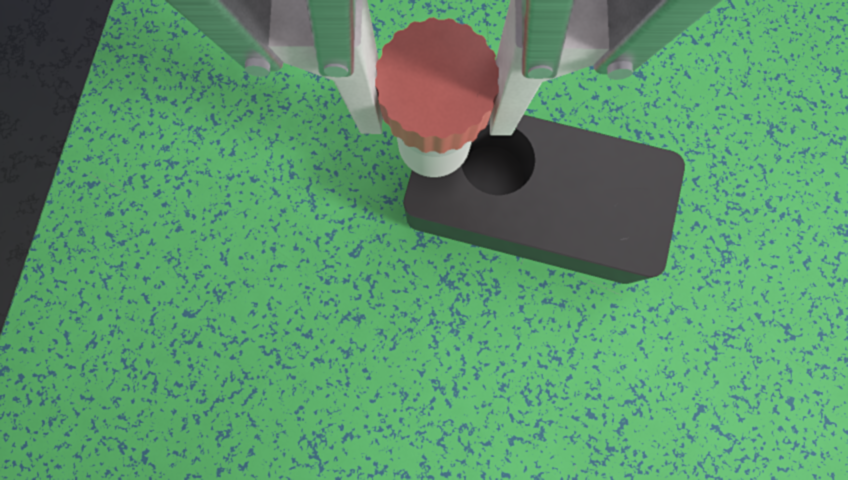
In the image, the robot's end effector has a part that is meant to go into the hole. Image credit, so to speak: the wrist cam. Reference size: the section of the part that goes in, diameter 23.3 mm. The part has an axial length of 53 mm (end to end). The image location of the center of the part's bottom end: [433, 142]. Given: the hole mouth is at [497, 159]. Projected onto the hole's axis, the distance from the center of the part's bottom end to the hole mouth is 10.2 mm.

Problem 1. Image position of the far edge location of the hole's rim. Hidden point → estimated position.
[504, 124]
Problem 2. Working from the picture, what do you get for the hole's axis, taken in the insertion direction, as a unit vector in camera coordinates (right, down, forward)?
[0.01, 0.17, 0.99]
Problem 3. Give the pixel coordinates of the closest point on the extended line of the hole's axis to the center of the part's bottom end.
[501, 149]
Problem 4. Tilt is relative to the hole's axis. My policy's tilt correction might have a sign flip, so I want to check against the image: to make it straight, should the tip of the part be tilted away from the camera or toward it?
The tip should be tilted toward the camera.
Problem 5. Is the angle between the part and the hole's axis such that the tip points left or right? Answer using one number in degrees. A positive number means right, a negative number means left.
-1
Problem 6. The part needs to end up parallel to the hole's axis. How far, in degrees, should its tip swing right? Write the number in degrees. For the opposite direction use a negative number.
1
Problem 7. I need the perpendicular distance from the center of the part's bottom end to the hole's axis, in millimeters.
22.2 mm
